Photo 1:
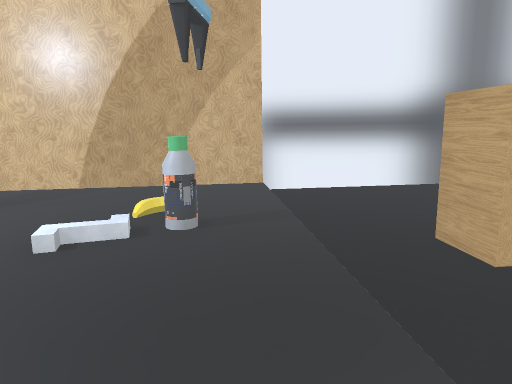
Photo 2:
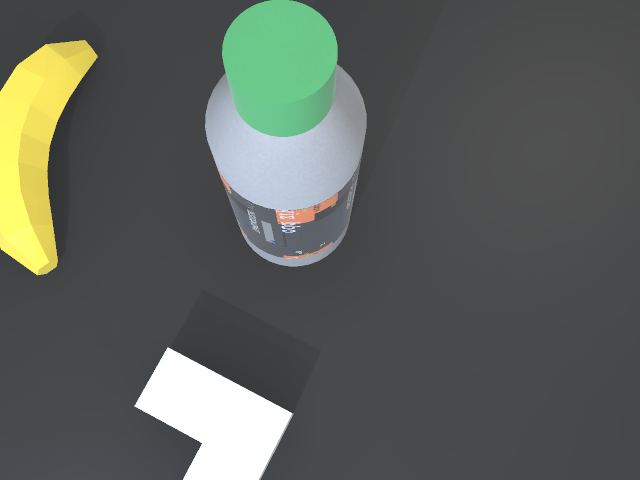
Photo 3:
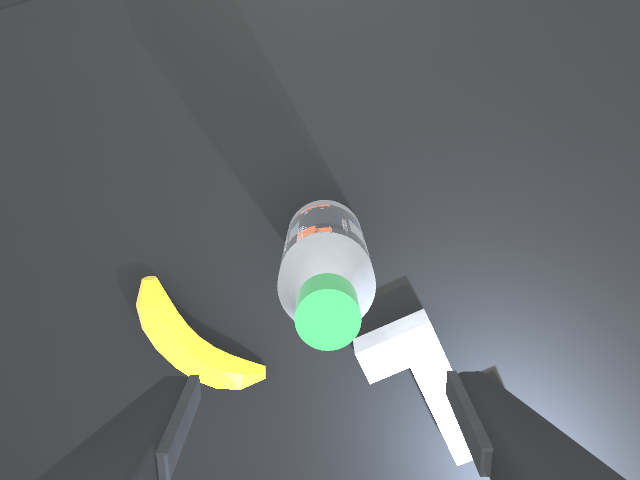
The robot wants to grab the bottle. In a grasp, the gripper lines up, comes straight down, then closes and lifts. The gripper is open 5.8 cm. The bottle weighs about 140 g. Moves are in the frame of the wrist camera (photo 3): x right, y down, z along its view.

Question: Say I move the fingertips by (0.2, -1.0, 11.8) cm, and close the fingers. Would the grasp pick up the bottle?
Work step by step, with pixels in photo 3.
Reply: Open fingertips: (262, 294) and (391, 292)
Their height above the table: 11.5 cm
Way in: clear.
The fingers overlap it by 1.9 cm from their tips.
Width at the pads: 2.7 cm
Once gripped, the pads press on it about 10° from head-on.
Weight: about 140 g
Center of mass: (325, 263), 0.5 cm horizontally from the middle of where it's gripped
The pads can hold that.
Answer: Yes
